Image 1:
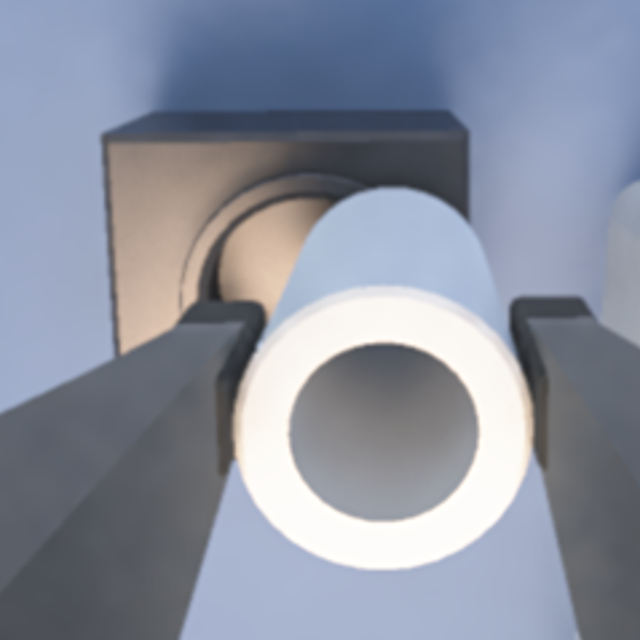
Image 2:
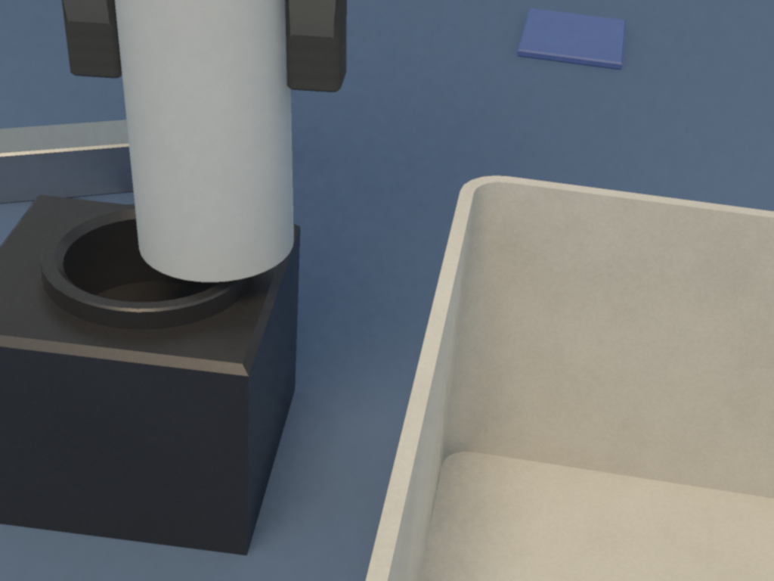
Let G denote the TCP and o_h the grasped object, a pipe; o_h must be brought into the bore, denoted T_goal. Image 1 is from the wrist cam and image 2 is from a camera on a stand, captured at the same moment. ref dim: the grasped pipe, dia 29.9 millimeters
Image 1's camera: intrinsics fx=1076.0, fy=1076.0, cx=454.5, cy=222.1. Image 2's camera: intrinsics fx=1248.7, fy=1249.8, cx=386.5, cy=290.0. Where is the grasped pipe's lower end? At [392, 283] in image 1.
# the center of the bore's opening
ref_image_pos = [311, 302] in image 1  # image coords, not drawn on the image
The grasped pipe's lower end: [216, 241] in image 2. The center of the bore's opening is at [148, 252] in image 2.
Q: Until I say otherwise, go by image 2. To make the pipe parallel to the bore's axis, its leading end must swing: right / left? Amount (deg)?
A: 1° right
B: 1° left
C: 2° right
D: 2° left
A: D
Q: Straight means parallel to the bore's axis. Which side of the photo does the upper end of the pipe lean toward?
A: The left.
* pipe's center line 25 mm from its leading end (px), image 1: [389, 329]
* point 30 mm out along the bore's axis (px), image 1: [300, 361]
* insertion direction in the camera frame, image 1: [-0.09, -0.18, 0.98]
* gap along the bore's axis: 2.2 mm
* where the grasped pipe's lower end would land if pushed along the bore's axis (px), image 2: [217, 250]
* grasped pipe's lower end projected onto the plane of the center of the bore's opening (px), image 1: [392, 279]
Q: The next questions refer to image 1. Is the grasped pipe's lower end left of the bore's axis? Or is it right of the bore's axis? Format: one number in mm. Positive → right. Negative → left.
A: +12.7
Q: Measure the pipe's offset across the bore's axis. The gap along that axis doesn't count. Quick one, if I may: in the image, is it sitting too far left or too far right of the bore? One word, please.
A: right
